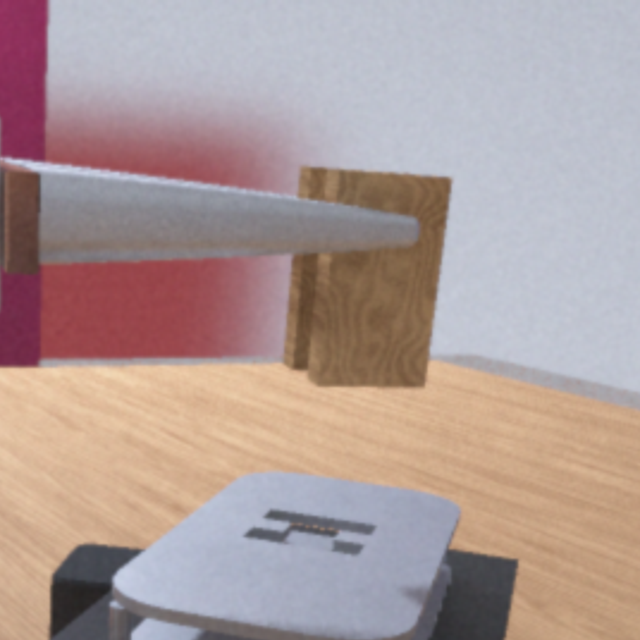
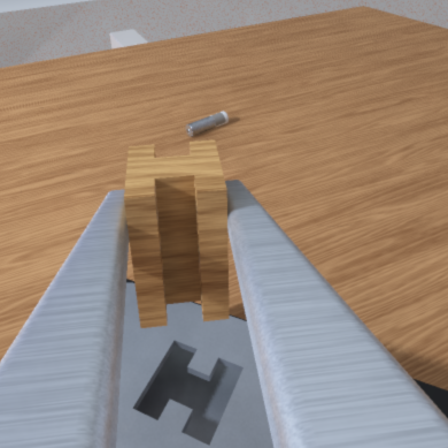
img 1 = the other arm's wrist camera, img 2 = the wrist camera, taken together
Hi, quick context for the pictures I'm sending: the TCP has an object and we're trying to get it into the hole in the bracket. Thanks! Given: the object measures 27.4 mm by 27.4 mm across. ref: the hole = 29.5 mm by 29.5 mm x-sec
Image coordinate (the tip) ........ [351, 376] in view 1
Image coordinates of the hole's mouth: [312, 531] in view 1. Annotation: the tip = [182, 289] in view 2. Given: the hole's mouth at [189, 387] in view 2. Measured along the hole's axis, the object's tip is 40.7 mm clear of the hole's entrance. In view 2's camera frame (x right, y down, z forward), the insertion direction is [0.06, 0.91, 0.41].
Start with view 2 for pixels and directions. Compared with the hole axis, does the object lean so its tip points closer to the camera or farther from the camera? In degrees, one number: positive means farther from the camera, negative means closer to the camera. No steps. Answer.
+1

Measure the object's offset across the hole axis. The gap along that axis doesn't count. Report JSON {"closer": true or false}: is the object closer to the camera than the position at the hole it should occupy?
{"closer": false}

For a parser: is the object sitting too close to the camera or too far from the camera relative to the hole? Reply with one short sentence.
It is too far from the camera.

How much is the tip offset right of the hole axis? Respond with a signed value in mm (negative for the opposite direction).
+1.1

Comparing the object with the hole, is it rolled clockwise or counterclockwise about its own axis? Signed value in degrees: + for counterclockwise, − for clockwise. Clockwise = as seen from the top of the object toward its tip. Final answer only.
+32

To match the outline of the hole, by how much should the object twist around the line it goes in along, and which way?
Clockwise, 32°.
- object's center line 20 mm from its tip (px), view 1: [360, 294]
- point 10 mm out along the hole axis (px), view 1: [316, 493]
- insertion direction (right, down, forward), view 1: [-0.08, 0.94, 0.32]
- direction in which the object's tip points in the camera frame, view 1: [-0.07, 0.94, 0.35]
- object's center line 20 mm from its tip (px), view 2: [179, 242]
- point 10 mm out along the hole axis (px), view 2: [187, 368]
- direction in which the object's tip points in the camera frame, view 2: [0.04, 0.91, 0.42]
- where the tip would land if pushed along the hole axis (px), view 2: [191, 372]
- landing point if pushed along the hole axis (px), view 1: [333, 532]

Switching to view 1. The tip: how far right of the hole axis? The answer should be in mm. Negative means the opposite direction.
+5.6
